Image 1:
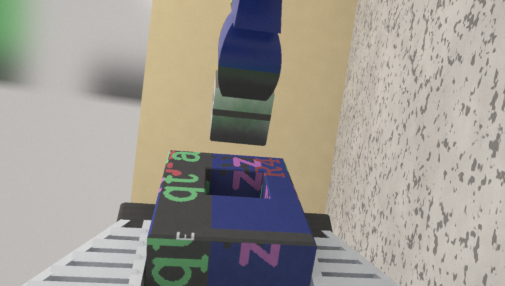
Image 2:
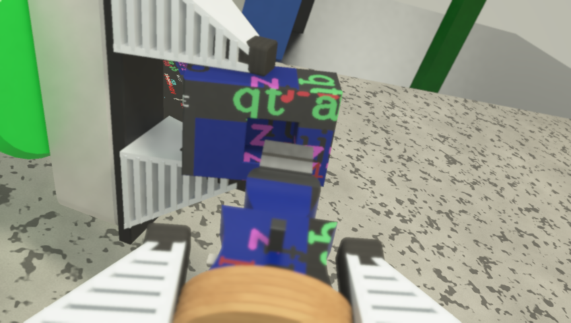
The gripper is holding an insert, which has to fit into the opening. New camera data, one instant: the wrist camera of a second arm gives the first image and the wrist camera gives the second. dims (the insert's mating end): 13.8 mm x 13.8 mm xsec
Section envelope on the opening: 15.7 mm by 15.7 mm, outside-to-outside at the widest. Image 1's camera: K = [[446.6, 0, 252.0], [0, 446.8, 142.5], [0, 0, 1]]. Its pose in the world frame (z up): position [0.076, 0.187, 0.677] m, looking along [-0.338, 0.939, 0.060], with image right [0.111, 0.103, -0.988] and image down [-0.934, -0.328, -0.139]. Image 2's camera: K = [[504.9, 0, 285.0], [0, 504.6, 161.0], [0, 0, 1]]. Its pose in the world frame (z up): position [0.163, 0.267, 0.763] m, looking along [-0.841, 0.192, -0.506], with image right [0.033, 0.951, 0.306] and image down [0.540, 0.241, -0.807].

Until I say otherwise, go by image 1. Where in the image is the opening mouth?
(236, 181)
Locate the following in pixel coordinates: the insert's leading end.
(236, 132)
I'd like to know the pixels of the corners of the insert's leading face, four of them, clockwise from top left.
(211, 119), (259, 124), (264, 146), (210, 140)
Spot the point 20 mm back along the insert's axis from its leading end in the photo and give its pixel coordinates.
(247, 56)
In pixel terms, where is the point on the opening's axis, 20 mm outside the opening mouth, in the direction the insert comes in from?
(244, 106)
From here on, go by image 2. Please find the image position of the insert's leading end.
(286, 162)
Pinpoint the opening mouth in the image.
(270, 142)
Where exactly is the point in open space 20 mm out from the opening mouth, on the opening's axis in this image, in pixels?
(271, 179)
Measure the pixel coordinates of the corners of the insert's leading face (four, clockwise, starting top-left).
(266, 140), (312, 146), (305, 183), (261, 177)
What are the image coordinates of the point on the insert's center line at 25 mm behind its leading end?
(278, 217)
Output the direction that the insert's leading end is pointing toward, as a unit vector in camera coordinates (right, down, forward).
[0.08, -0.55, 0.83]
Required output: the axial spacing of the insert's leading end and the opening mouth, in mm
11.9 mm
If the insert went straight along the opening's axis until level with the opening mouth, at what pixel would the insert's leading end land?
(285, 141)
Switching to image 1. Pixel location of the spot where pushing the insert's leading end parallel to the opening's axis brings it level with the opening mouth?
(232, 174)
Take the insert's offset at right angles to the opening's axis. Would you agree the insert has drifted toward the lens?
No
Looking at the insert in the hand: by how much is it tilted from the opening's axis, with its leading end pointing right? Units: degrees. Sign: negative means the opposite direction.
-2
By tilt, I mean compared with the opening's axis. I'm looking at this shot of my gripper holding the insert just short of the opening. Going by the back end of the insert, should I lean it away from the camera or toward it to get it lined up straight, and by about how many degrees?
Away from the camera, 6°
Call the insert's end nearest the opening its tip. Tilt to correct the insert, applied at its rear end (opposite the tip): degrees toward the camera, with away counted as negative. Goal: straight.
-6°
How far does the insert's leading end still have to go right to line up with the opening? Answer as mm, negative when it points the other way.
+1.3
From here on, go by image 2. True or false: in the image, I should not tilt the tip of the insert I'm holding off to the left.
False
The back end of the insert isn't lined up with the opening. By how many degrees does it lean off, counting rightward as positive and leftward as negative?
-6°
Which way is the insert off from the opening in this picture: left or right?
right
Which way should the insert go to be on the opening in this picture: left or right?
left
